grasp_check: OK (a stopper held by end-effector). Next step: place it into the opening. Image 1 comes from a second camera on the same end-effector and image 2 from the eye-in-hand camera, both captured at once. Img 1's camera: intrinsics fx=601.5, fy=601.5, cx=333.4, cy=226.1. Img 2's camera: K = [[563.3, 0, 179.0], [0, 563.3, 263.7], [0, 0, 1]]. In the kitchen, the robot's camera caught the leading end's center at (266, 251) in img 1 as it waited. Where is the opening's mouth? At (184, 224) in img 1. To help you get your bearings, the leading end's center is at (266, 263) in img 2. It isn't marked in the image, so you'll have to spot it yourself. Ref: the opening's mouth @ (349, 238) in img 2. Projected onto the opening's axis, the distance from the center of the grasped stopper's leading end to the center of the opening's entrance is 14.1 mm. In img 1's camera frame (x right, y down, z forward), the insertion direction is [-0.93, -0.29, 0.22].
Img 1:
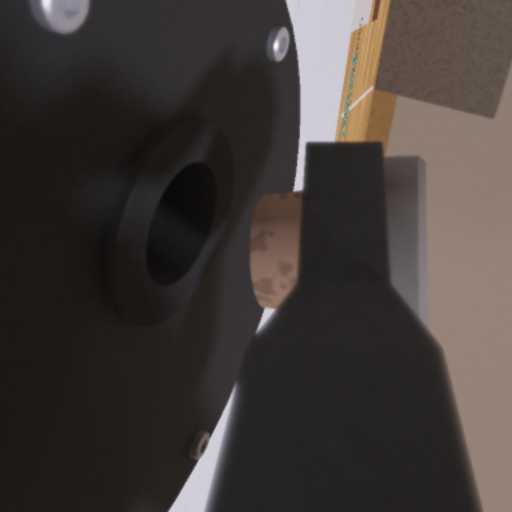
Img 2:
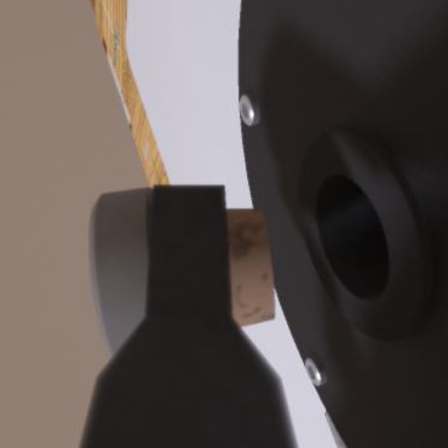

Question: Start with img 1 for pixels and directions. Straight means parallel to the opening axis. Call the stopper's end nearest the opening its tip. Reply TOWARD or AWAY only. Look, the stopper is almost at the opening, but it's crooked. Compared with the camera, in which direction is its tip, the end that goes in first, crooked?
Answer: TOWARD
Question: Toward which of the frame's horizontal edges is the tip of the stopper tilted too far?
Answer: Toward the bottom edge
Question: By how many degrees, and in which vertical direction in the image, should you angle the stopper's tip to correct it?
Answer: 18° up
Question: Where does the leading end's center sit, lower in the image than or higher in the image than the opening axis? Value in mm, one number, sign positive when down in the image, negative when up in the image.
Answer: 0.0
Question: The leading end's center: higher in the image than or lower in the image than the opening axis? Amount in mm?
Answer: 0.0 mm
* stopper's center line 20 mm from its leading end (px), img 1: (399, 250)
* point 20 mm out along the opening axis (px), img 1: (302, 263)
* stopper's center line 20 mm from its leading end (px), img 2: (136, 280)
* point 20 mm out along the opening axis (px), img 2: (230, 275)
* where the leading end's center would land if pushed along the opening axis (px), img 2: (349, 238)
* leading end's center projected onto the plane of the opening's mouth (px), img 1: (184, 224)
